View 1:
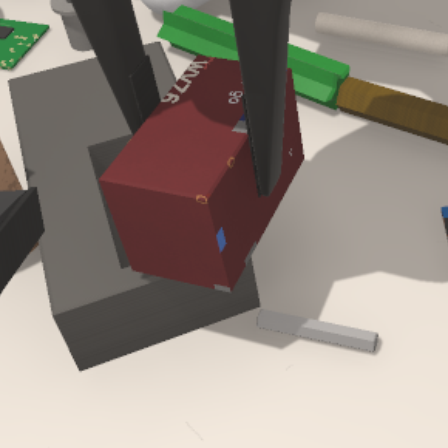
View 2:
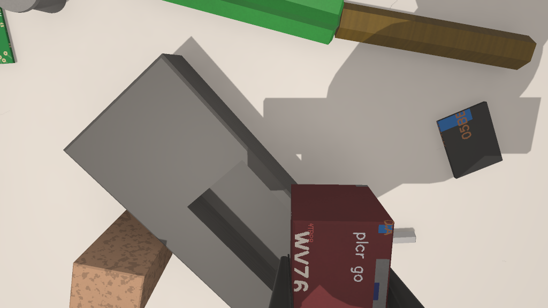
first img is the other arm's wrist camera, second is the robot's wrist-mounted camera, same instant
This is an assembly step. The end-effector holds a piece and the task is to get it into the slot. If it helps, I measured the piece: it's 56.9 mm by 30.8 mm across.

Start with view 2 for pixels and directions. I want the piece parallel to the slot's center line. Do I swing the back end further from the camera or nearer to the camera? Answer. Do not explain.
further
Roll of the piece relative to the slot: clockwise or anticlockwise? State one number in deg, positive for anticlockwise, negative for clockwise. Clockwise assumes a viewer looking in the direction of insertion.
-41
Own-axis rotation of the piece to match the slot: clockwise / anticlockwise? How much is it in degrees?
anticlockwise, 41°
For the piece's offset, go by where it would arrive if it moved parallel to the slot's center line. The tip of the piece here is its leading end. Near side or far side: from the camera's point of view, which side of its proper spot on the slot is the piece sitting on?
Far side
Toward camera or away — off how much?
9.4 mm away from the camera.
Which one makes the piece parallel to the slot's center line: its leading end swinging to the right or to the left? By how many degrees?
left, 2°
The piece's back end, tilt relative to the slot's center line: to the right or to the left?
left
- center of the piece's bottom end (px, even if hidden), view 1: [224, 212]
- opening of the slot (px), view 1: [152, 188]
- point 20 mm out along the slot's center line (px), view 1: [138, 142]
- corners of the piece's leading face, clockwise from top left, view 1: [219, 146], [301, 161], [230, 291], [136, 271]
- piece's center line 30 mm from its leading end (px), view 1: [206, 137]
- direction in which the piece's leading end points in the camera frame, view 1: [0.05, 0.75, 0.66]
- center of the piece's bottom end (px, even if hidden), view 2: [326, 247]
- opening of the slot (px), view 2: [259, 231]
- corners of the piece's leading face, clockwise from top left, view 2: [292, 185], [365, 185], [357, 304], [291, 302]
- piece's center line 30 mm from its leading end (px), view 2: [336, 290]
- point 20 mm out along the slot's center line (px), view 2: [258, 256]
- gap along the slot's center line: 3.4 mm
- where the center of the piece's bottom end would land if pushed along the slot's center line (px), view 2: [325, 243]
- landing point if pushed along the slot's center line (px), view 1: [226, 220]
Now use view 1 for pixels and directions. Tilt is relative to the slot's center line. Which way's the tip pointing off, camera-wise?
Toward the camera.
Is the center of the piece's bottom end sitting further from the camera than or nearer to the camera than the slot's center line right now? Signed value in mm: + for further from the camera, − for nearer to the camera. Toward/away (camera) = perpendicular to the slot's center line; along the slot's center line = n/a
-21.7
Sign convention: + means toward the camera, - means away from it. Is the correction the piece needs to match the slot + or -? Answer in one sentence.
The correction is -.
